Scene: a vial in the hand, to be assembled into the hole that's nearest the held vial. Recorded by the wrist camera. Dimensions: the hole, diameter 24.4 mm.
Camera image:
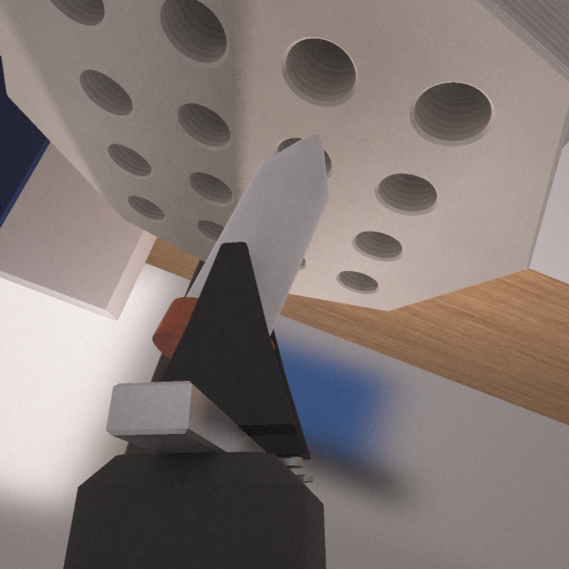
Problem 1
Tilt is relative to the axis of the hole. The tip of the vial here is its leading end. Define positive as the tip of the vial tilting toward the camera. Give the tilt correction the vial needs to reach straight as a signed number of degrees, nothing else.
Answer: 4
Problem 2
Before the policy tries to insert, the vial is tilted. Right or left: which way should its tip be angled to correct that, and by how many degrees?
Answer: Left, 3 degrees
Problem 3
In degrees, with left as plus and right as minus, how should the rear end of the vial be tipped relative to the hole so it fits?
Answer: -3°
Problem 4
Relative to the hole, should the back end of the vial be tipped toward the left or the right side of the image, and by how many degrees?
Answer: Toward the right side, 3 degrees
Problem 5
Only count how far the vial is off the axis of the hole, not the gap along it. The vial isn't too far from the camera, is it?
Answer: Yes, it is.
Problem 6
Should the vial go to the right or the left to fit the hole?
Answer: It should go to the left.
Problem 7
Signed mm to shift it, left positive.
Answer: 7.1 mm
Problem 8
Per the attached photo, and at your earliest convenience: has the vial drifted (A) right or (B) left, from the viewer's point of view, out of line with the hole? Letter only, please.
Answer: A
